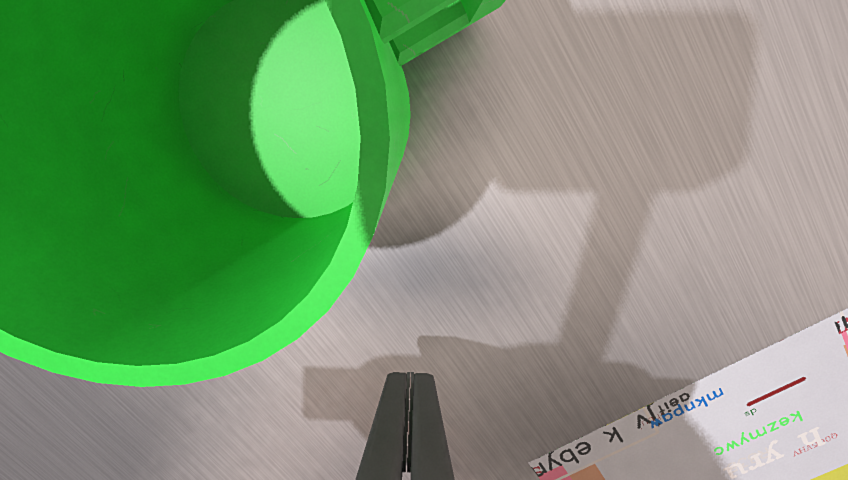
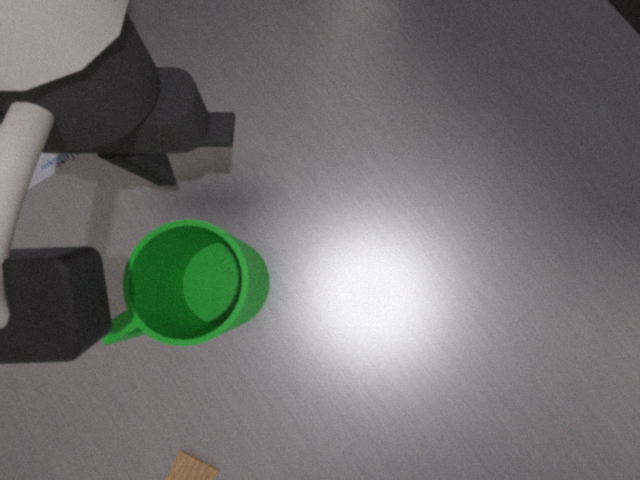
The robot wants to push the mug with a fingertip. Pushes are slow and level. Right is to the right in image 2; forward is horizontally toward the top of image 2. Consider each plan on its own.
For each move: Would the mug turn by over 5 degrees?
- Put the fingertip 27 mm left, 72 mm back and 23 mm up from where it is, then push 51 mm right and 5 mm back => No
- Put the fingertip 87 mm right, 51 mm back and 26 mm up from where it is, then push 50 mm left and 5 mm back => Yes
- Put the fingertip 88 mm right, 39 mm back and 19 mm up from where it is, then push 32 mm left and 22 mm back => No
